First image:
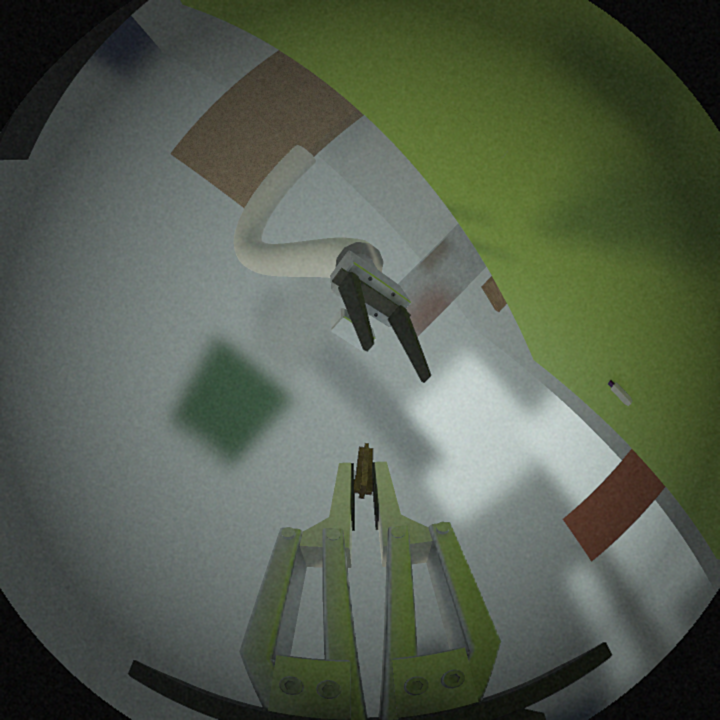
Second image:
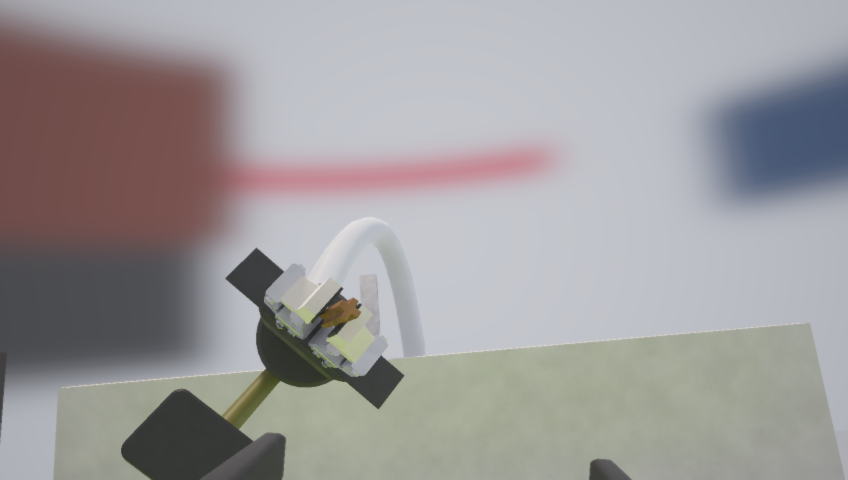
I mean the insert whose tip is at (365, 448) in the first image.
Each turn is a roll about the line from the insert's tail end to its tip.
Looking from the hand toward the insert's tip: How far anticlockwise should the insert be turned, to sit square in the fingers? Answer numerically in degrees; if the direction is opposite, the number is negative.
9
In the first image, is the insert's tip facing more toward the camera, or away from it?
away
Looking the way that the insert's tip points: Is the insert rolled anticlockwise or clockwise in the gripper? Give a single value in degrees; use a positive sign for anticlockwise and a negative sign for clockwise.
-9
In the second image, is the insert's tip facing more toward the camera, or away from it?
toward
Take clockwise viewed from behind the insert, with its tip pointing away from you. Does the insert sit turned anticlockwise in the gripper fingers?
no
